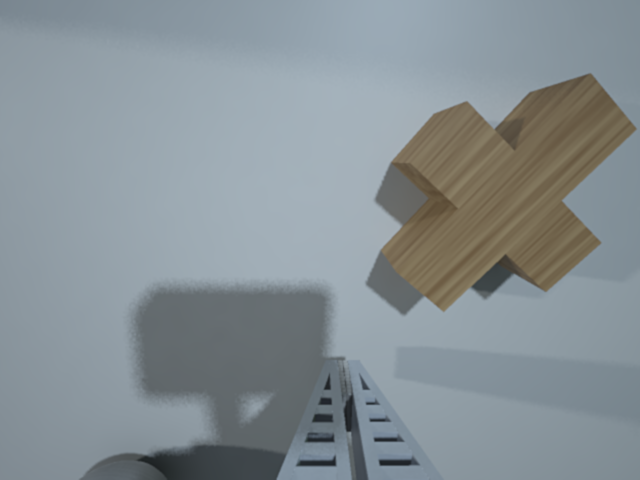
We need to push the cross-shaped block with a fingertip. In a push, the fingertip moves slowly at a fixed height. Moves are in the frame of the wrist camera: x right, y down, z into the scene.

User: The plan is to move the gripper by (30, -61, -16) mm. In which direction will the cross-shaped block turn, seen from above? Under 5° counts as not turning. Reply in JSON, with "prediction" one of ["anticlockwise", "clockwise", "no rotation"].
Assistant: {"prediction": "clockwise"}

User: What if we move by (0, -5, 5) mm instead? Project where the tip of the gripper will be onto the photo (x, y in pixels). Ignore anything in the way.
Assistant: (341, 358)

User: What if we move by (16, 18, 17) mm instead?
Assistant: (376, 400)

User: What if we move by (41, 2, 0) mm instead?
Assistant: (451, 382)
